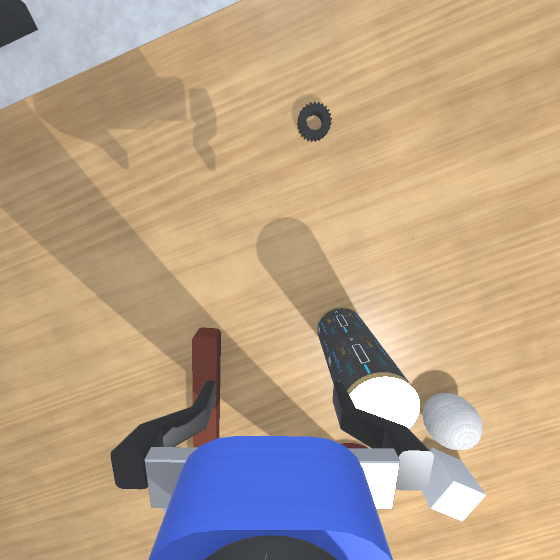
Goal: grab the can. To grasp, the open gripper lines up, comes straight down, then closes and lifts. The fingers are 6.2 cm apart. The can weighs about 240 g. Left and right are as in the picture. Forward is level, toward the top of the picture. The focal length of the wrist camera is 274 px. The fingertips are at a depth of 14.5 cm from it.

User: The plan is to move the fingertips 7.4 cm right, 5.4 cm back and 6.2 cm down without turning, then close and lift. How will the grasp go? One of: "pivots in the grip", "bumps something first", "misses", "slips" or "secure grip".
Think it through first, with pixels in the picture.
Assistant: Open fingertips: [329, 398] and [407, 398]
Their height above the table: 10.7 cm
Way in: clear.
The fingers overlap it by 2.7 cm from their tips.
Width at the pads: 5.0 cm
Once gripped, the pads press on it about 15° from head-on.
Weight: about 240 g
Center of mass: [355, 358], 1.2 cm horizontally from the middle of where it's gripped
The pads can hold that.
Answer: secure grip

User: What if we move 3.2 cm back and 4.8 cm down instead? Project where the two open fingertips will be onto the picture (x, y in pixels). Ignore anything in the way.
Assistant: [232, 386] and [317, 386]

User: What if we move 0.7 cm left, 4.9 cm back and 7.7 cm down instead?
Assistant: [231, 382] and [304, 382]

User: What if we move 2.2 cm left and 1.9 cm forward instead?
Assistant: [169, 358] and [291, 359]

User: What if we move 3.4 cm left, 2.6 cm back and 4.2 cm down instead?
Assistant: [181, 384] and [270, 385]

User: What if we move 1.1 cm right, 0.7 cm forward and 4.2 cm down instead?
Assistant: [245, 342] and [337, 343]

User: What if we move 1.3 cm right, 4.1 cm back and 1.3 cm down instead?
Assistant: [245, 434] and [346, 435]

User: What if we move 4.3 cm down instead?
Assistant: [229, 350] and [320, 351]

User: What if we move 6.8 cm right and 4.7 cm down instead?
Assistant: [328, 346] and [417, 348]
